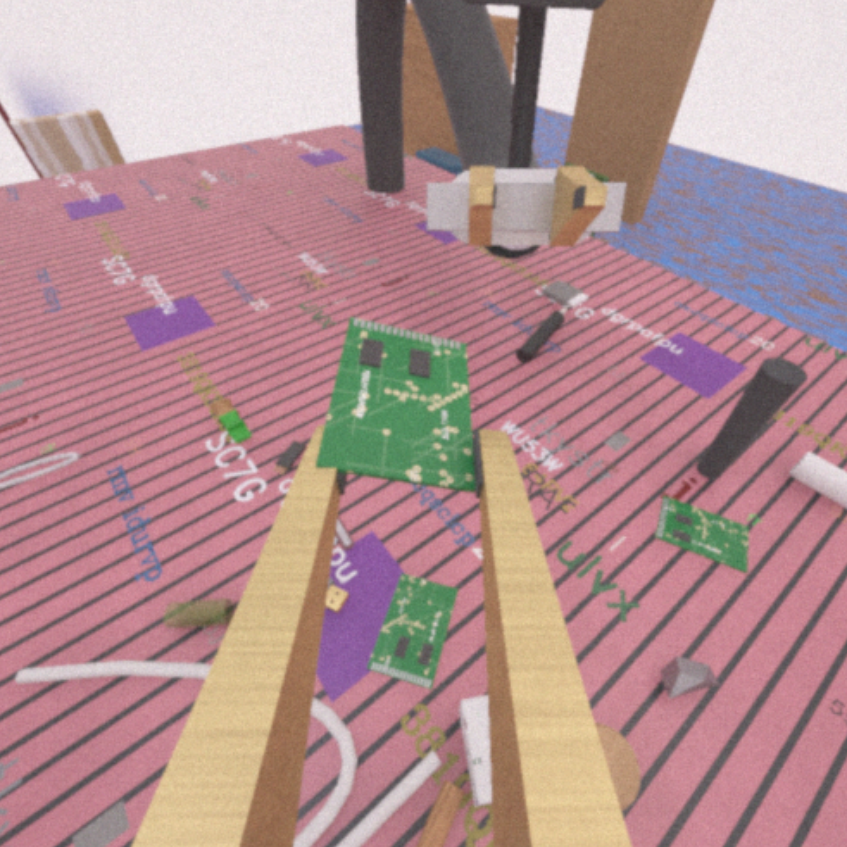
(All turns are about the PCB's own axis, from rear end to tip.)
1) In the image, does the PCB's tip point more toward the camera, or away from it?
Away
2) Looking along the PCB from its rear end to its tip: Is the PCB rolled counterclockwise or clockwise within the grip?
Clockwise
